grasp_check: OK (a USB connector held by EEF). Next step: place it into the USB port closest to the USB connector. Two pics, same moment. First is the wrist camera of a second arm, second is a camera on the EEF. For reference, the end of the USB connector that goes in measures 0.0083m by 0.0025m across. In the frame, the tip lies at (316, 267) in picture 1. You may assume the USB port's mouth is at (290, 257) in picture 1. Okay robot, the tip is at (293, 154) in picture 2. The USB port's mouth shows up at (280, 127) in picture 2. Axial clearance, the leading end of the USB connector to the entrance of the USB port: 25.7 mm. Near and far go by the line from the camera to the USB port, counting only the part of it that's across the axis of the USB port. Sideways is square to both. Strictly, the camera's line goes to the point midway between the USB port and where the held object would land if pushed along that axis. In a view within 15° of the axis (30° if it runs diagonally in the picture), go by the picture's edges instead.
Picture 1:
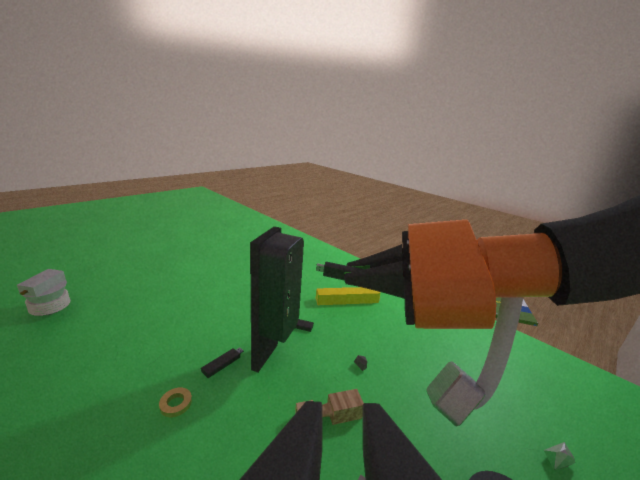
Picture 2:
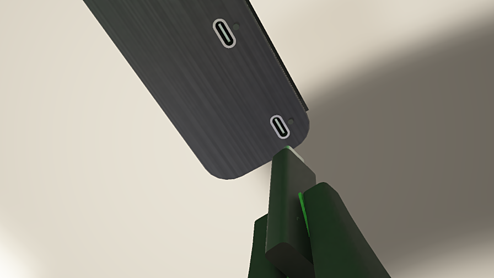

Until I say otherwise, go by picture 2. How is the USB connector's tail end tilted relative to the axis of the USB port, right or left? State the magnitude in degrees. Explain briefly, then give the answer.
Tip at (293, 154)
30 mm back along its center line: (294, 215)
If it were straight, that would be at (315, 212)
The difference has a component of 21.2 px left
At about 4.03 px/mm, that's 21.2 / 4.03 = 5.3 mm
Its tail end leans asin(5.3 / 30) = 10° that way, so its tip points right
So: left, 10 degrees
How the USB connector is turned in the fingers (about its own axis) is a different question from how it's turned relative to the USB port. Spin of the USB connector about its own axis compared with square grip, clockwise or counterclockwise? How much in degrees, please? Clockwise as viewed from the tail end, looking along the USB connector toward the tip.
counterclockwise, 5 degrees
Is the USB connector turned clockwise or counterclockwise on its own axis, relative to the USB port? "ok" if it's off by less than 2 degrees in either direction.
counterclockwise
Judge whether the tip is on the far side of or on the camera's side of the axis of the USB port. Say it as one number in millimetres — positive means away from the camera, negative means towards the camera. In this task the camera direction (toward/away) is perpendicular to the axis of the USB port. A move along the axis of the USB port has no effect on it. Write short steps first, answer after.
Picture 2: tip at (293, 154), USB port at (280, 127)
Picture 1: tip at (316, 267), USB port at (290, 257)
Let g be the gap along the axis, d the offset away from picture 2's camera, and s the offset to the right in picture 2
s ≈ 1.1 mm
In picture 2 it looks 9.5 mm out along the axis: 0.45 g + 0.89 d - 0.01 s = 9.5
In picture 1 it looks 24.0 mm out along the axis: 0.94 g - 0.12 d - 0.33 s = 24.0
Solving: g = 25.6 mm, d = -2.3 mm
So: -2.3
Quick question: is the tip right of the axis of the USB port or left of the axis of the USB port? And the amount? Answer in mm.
right, 1.1 mm
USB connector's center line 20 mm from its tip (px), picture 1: (338, 271)
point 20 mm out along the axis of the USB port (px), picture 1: (311, 262)
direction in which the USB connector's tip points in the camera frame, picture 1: [-0.98, -0.20, 0.10]
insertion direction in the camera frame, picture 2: [-0.09, -0.45, 0.89]
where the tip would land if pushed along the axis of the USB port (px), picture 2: (280, 120)
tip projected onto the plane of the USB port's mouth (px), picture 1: (289, 260)
